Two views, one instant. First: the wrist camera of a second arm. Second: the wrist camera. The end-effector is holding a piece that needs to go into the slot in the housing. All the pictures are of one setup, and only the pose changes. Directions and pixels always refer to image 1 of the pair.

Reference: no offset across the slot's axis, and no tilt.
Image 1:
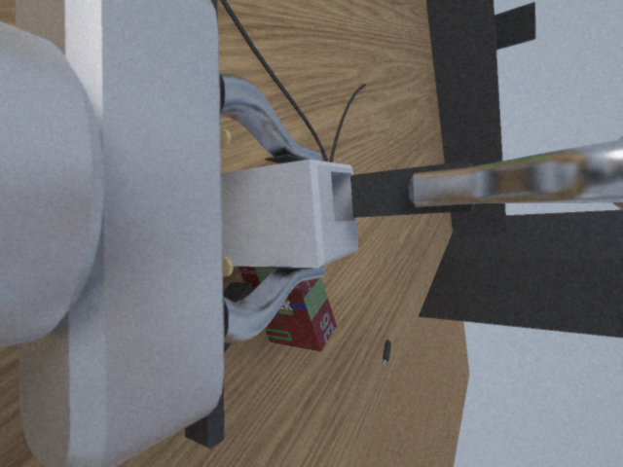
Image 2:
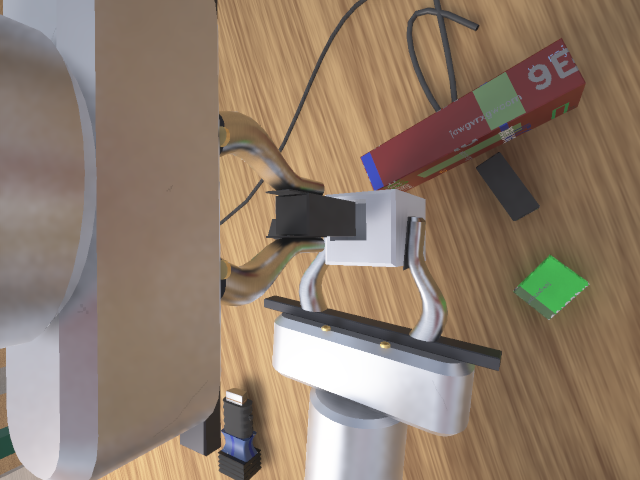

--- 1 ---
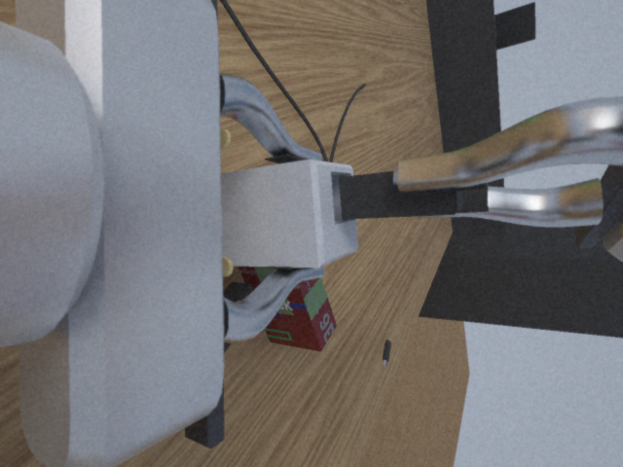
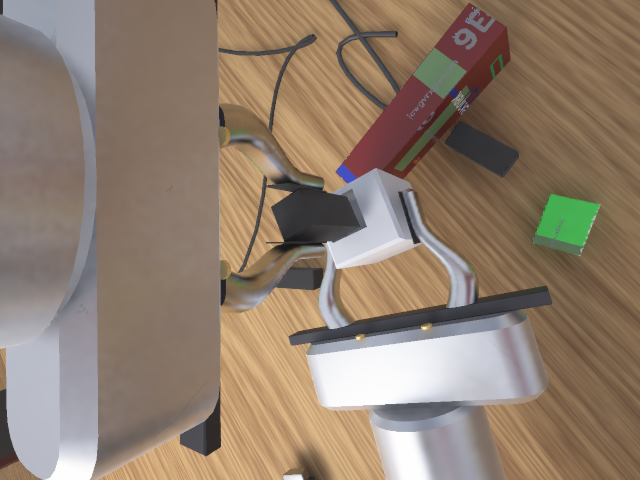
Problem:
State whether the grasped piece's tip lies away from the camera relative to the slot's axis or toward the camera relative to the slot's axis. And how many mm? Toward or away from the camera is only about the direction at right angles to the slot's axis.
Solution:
1.8 mm toward
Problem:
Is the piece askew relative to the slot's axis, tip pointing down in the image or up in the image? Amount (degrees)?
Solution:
0 degrees
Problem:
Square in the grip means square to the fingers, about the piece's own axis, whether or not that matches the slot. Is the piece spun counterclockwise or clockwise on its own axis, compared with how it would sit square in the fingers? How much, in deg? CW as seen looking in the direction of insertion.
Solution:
25 degrees counterclockwise
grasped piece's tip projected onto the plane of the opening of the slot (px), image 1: (341, 197)

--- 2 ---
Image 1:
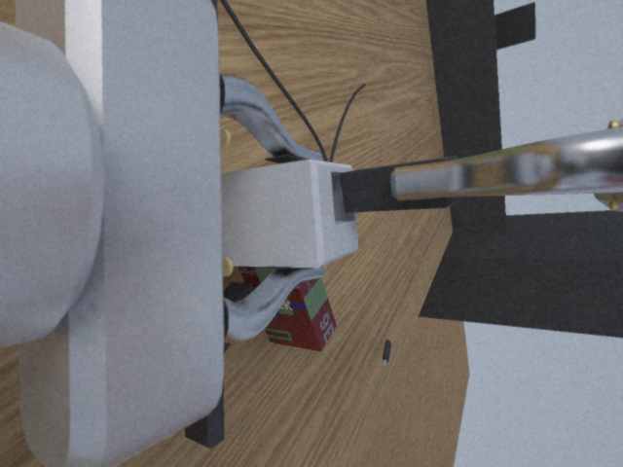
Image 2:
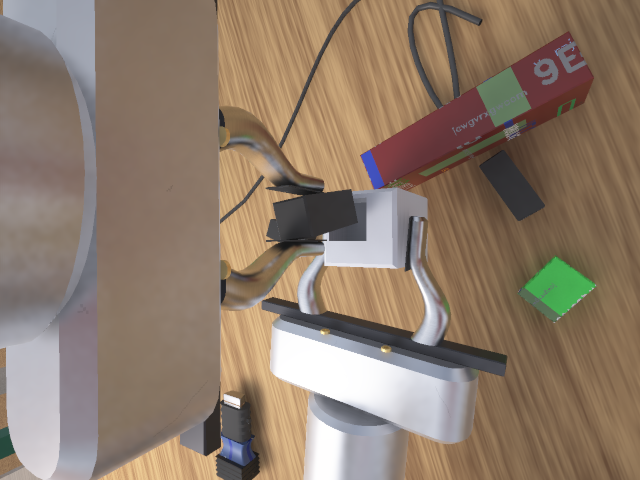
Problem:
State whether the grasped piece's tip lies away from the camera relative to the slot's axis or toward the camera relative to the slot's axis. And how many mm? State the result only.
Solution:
5.6 mm away
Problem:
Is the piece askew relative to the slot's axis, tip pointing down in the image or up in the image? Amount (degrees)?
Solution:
0 degrees
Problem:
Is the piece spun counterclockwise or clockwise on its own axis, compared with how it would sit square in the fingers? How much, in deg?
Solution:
7 degrees counterclockwise
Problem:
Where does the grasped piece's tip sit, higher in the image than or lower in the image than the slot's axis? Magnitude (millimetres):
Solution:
2.6 mm higher
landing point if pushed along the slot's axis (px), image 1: (348, 190)

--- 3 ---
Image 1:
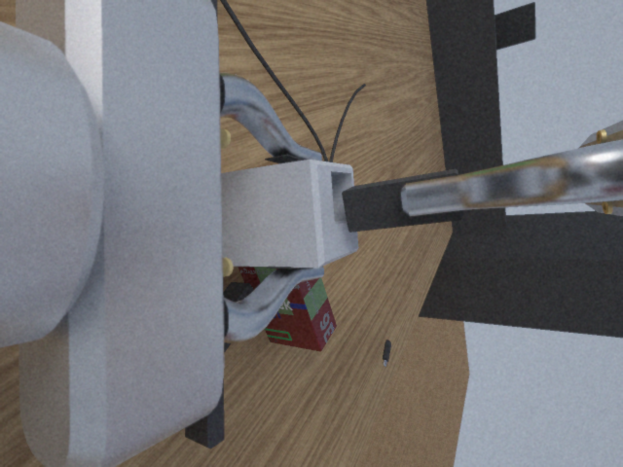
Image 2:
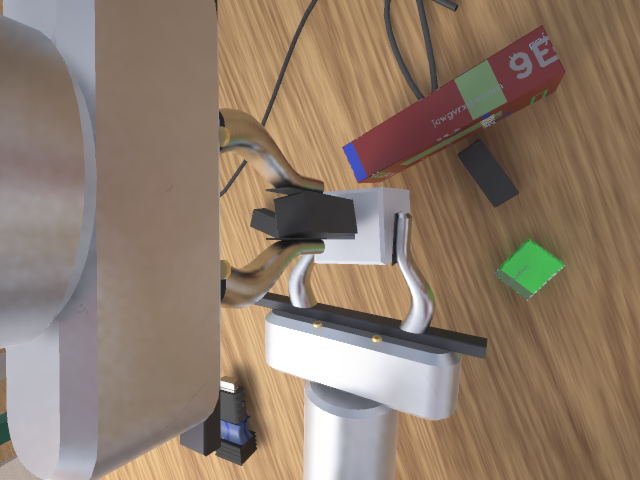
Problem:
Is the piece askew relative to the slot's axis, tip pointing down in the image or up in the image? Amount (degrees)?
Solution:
4 degrees down
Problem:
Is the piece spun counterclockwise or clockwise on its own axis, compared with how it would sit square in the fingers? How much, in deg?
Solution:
8 degrees counterclockwise
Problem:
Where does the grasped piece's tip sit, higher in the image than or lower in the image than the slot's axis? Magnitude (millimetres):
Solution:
4.6 mm lower
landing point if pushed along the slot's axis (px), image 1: (344, 208)
